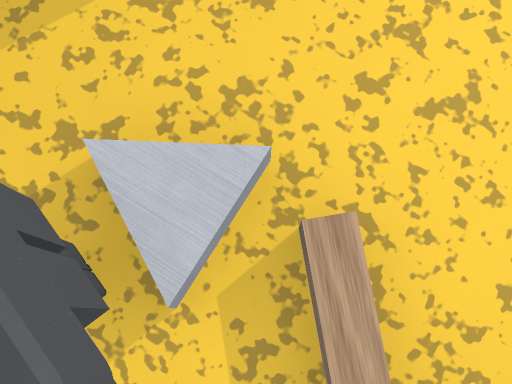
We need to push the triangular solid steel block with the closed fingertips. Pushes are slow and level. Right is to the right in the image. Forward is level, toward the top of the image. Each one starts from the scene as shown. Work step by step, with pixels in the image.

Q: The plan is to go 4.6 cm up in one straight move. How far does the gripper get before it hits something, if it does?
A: Path of the gripper's tip: [77, 277] to [37, 268]
Height above the table: 0.9 cm to 5.5 cm
Nothing is in the way.
Answer: All the way

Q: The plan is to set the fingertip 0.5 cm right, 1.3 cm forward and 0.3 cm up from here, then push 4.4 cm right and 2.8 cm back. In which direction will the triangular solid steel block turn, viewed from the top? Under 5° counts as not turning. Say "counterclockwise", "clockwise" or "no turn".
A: Center of mass: [177, 200]
Path: [88, 244] to [195, 312]
Looking along the push, its line passes 3.4 cm right of the center of mass.
Pushing on the right turns it counterclockwise.
Answer: counterclockwise

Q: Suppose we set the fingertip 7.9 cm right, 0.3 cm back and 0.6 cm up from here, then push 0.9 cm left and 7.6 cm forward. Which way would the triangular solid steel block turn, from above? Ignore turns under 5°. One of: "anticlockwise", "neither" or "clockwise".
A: Center of mass: [177, 200]
Path: [271, 284] to [249, 102]
Looking along the push, its line passes 3.4 cm right of the center of mass.
Pushing on the right turns it counterclockwise.
Answer: anticlockwise
